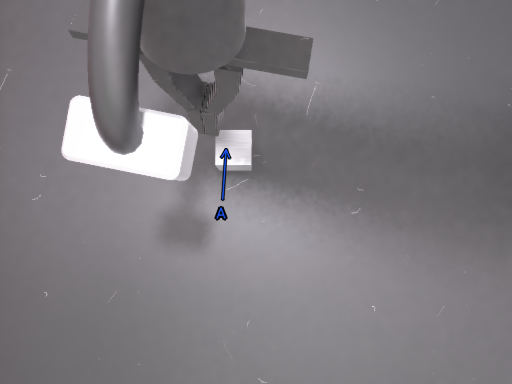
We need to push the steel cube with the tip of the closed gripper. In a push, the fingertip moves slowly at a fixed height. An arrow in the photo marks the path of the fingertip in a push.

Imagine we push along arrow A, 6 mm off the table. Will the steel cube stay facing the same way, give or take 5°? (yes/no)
no
